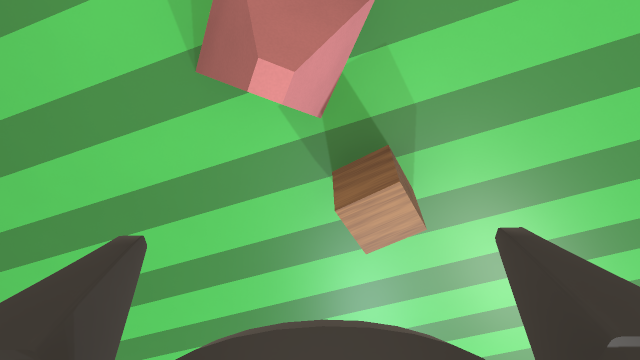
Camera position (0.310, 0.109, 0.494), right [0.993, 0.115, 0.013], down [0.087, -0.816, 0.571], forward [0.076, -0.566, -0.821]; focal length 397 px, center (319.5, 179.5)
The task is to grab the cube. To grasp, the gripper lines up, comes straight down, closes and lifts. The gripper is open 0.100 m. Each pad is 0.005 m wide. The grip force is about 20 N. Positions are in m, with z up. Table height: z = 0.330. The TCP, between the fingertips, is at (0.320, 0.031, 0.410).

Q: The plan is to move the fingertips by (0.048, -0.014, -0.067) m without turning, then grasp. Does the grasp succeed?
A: No.

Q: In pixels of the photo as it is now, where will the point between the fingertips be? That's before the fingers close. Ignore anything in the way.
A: (419, 166)

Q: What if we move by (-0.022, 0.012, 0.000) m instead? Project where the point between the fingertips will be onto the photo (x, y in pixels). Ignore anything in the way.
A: (244, 198)

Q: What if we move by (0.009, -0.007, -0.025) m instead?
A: (343, 205)
